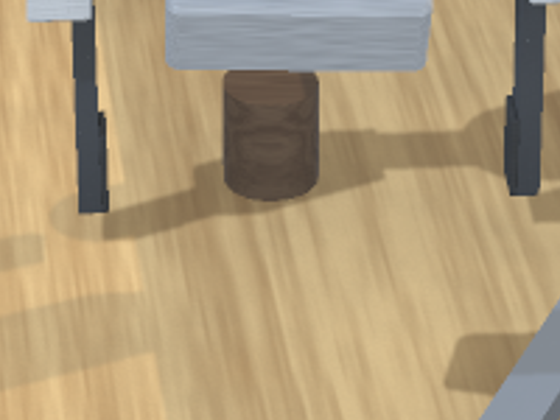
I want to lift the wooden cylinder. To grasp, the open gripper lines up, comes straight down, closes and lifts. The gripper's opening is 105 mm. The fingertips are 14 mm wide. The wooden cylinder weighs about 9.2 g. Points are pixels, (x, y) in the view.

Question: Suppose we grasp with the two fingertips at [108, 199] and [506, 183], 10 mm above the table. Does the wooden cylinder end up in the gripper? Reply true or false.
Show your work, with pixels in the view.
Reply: Way in: clear.
Between the pads: nothing. They close 6 mm to the side of it.
Answer: false
